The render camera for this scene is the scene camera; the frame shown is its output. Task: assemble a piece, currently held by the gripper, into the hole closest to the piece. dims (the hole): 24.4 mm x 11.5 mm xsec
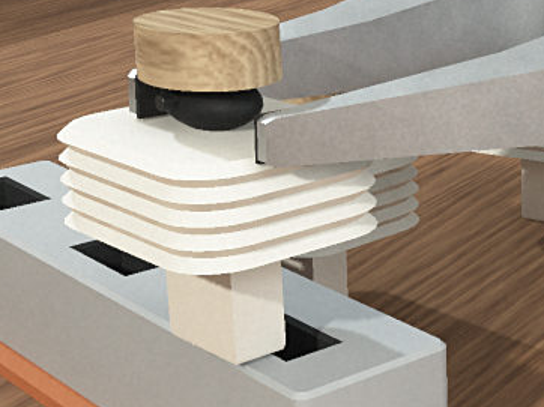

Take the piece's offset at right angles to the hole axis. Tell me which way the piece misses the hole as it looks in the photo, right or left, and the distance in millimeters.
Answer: Left, 9.7 millimeters
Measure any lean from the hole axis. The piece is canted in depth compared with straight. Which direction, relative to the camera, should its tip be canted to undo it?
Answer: Away from the camera
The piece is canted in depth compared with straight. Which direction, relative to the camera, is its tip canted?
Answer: Toward the camera
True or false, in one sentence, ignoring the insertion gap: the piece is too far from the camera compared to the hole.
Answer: False, it is not too far from the camera.
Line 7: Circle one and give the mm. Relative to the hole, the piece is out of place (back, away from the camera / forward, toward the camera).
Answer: Forward, toward the camera, 4.1 mm
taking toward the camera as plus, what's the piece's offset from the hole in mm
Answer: +4.1 mm
